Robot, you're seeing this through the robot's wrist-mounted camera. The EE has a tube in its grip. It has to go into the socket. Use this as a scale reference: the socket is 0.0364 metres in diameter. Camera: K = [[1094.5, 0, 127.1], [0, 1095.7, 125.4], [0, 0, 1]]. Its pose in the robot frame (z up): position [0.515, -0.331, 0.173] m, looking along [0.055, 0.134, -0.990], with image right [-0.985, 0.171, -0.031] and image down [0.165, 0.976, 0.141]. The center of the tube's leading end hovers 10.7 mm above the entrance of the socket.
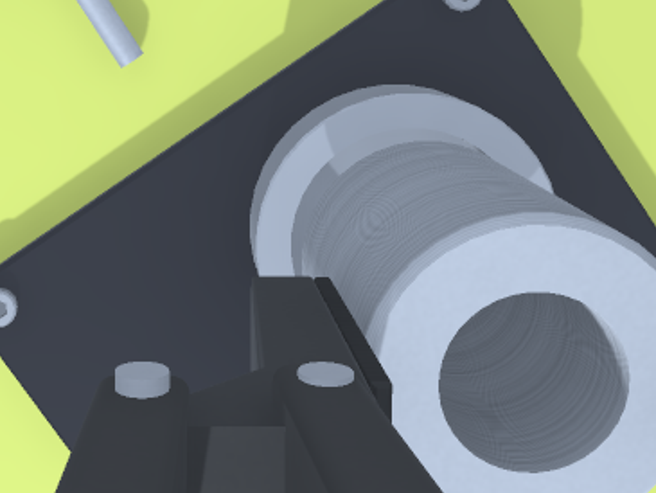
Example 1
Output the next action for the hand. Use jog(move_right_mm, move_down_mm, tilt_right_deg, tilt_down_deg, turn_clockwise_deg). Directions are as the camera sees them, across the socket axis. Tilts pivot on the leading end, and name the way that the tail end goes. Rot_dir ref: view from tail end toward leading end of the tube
jog(0.2, 0.2, 0, 0, 0)
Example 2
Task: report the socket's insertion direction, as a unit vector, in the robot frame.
[0.00, 0.00, -1.00]
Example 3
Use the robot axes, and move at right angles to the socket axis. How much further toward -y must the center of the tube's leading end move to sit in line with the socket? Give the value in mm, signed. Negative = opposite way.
0
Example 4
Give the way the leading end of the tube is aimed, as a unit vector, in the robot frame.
[0.00, 0.00, -1.00]
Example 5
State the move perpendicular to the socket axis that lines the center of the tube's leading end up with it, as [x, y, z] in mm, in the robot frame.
[-0.2, 0.3, 0.0]
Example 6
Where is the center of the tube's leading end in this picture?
(423, 260)
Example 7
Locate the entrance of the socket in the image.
(408, 244)
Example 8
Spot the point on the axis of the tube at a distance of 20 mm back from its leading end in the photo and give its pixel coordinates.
(460, 301)
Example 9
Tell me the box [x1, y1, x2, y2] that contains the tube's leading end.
[302, 141, 545, 376]
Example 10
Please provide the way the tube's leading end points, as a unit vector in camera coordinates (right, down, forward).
[0.03, -0.14, 0.99]
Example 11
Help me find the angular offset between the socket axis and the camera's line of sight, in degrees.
19
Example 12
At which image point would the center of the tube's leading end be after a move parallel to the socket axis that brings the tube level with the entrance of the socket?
(407, 242)
